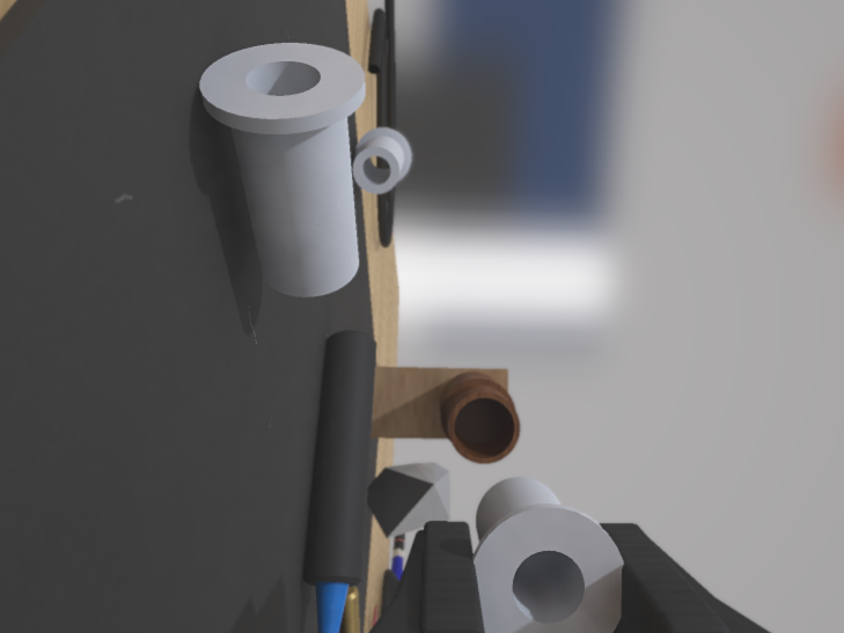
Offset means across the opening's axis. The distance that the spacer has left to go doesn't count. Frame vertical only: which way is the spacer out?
Toward the bottom
